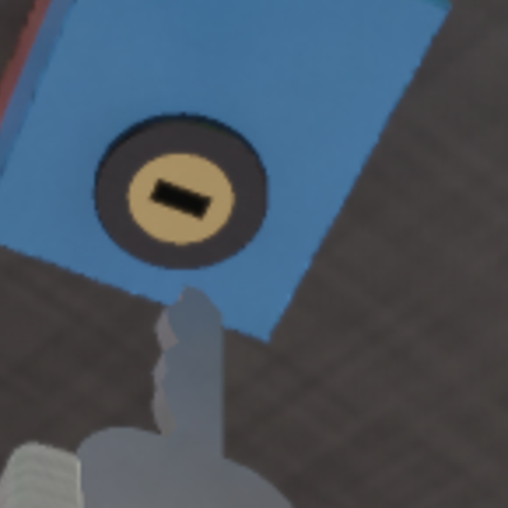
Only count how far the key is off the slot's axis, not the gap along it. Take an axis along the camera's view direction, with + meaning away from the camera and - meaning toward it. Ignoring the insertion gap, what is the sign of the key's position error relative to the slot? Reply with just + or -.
-

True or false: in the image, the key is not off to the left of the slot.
True

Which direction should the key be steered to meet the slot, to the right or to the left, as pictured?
It should be steered to the left.

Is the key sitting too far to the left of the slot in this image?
No
